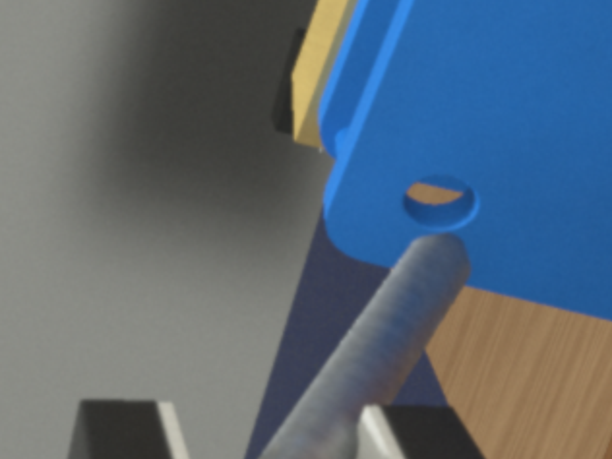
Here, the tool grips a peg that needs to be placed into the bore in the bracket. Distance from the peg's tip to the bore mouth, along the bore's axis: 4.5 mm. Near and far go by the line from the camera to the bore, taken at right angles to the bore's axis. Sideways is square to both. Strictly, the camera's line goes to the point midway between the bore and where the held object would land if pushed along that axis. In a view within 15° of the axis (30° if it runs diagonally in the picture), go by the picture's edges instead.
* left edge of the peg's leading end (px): (435, 244)
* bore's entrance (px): (440, 203)
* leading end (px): (450, 245)
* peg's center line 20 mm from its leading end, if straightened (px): (468, 342)
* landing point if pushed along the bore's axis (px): (446, 225)
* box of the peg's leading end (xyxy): [435, 232, 465, 257]

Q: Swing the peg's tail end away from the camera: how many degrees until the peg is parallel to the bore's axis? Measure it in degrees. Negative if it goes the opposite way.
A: 11.3

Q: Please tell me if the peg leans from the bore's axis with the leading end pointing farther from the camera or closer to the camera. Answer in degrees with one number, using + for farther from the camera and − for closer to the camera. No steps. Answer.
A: 11.3
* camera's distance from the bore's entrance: 19.8 cm

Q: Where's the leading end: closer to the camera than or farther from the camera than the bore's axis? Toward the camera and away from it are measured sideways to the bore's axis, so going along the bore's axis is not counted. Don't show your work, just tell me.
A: farther

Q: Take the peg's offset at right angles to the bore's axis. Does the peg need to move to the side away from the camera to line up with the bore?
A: No

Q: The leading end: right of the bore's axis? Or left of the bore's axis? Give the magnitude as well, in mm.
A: 0 mm

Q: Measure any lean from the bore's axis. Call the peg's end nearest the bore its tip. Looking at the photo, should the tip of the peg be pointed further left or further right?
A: It should be pointed further left.

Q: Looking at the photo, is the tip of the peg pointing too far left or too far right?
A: It's pointing too far right.
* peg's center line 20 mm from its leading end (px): (402, 317)
